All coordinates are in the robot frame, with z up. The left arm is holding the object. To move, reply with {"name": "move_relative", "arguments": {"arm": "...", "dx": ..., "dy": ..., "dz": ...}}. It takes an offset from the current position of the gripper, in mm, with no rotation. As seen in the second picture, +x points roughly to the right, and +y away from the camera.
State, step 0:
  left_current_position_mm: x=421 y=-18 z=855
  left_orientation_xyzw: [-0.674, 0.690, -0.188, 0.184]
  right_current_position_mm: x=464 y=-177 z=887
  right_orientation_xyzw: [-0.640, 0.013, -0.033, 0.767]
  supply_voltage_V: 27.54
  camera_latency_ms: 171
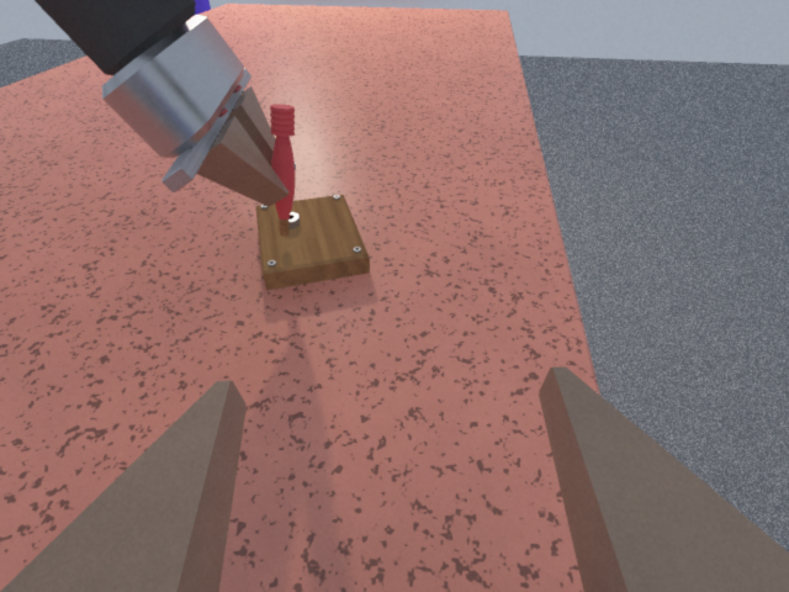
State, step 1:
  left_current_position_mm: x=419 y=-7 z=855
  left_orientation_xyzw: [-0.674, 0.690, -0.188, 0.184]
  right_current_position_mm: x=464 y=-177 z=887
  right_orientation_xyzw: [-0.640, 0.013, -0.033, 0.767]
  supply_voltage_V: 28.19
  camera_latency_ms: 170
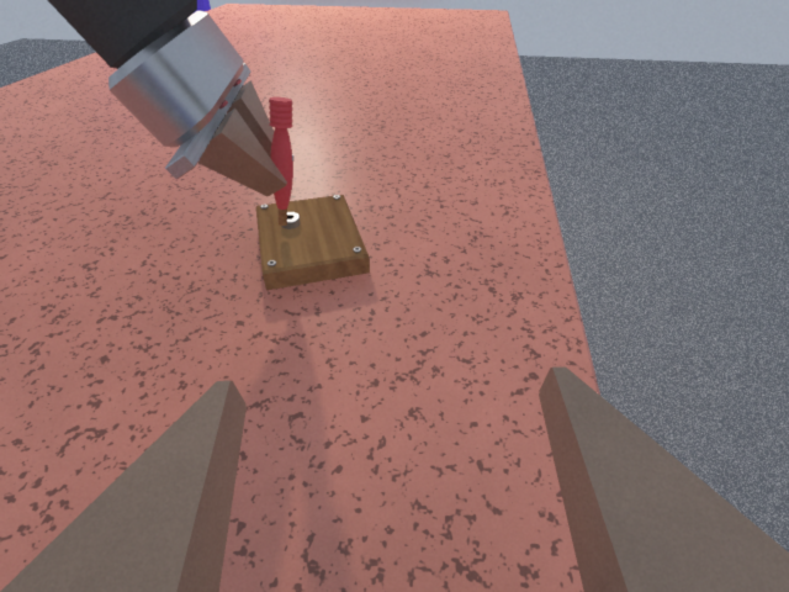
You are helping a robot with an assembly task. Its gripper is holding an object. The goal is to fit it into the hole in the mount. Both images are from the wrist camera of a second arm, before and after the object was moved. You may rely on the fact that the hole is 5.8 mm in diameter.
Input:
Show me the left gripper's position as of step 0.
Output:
x=421 y=-18 z=855

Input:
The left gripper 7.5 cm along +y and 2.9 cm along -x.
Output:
{"name": "move_relative", "arguments": {"arm": "left", "dx": -29, "dy": 75, "dz": 0}}
